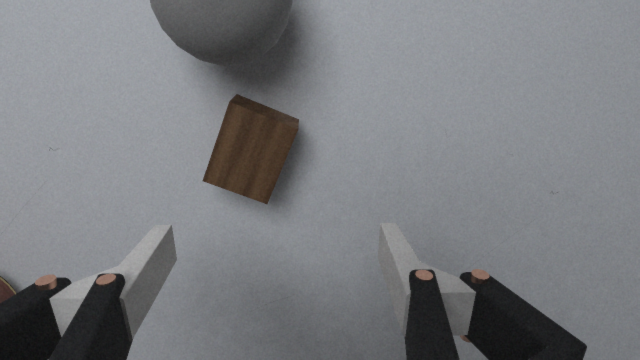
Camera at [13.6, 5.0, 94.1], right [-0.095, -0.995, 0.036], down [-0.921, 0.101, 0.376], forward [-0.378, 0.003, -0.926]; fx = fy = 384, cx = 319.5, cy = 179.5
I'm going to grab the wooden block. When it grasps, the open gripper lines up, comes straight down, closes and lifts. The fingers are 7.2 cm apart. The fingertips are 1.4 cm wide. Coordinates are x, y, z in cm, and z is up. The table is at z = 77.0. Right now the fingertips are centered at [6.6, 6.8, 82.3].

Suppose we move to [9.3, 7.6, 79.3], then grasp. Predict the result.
The fingers miss it, and close on air.

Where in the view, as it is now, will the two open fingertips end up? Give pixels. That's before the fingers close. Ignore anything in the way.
[163, 145] and [343, 145]
